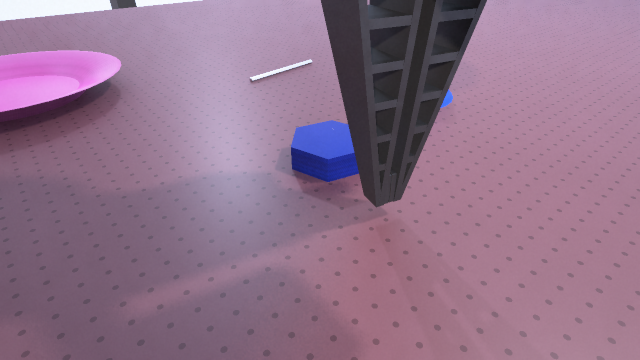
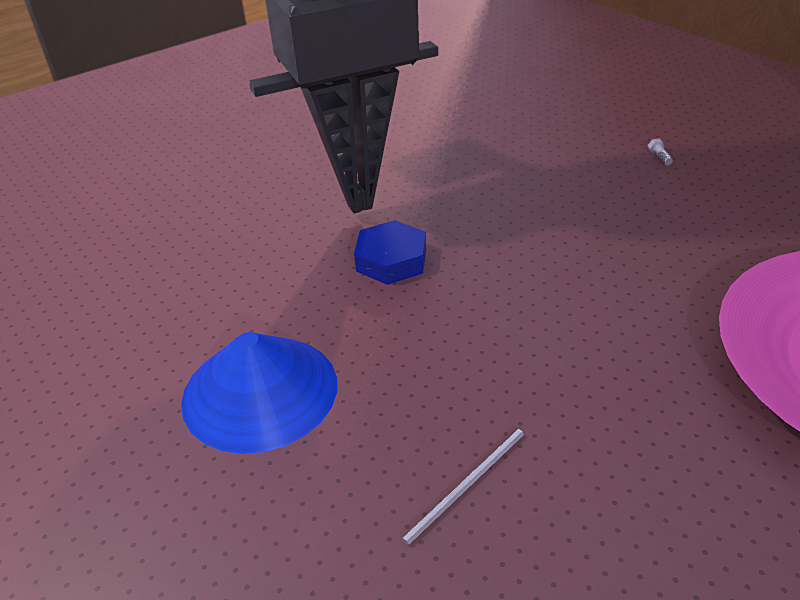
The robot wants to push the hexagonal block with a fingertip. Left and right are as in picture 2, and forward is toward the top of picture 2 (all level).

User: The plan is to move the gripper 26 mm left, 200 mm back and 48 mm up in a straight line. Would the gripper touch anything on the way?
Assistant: No.
